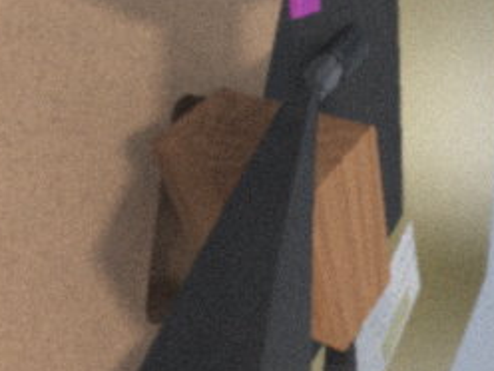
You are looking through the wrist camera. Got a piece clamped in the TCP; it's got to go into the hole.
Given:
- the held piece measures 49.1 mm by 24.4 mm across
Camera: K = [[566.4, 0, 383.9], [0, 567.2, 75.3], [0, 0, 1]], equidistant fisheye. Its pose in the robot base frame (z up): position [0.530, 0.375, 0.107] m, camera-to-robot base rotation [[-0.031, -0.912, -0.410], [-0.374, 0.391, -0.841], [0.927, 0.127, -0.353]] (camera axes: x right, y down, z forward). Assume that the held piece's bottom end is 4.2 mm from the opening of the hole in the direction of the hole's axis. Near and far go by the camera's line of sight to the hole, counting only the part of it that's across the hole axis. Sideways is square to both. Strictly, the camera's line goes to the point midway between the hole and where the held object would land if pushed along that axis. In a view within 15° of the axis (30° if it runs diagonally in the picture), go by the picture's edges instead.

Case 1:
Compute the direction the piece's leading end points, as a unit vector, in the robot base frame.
[0.02, -0.10, -0.99]
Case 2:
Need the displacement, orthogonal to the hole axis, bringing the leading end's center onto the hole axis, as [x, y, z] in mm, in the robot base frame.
[-4.4, 2.9, 0.0]
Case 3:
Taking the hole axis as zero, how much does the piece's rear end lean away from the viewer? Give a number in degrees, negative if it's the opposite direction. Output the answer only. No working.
-4
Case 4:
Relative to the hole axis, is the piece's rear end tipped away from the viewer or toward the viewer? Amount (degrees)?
toward, 4°
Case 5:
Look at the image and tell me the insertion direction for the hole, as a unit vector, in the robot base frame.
[0.00, 0.00, -1.00]
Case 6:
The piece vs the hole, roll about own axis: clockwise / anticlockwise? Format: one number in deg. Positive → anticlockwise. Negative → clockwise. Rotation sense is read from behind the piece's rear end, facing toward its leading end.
39
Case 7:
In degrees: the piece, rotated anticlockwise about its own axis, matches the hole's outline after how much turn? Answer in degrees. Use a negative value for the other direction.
-39
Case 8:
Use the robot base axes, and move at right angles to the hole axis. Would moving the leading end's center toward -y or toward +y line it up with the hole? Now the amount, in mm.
+y, 2.9 mm
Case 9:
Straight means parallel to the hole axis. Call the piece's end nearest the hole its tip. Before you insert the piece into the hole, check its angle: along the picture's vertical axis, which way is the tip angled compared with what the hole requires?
Up
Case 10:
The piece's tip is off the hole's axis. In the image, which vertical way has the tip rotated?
Up
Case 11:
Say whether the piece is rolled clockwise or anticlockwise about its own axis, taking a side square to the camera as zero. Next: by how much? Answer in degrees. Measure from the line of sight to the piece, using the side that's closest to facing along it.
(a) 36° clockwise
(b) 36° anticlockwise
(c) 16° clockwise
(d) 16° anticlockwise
a
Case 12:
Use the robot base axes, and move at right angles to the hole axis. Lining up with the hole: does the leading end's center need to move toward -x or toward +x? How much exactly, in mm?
-x, 4.4 mm
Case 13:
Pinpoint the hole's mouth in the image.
x=198, y=211
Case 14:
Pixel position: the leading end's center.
x=215, y=194
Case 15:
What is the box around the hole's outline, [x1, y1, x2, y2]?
[143, 91, 251, 328]
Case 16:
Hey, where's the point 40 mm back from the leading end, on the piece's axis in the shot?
x=357, y=249
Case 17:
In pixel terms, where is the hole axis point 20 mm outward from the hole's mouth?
x=265, y=232
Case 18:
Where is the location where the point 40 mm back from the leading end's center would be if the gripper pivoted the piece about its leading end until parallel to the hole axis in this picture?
x=365, y=235
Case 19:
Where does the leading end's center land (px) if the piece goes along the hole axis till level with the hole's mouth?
x=202, y=190
